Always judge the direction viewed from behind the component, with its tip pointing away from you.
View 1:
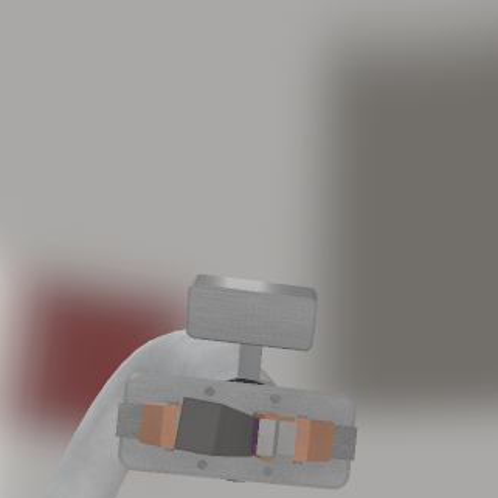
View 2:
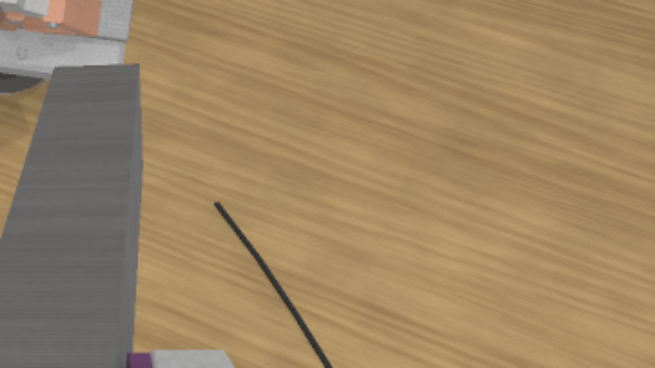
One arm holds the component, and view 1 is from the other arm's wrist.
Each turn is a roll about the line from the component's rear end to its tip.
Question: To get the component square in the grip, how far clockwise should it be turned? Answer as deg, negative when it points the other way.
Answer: 5

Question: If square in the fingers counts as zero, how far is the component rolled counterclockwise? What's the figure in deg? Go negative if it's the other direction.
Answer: 5
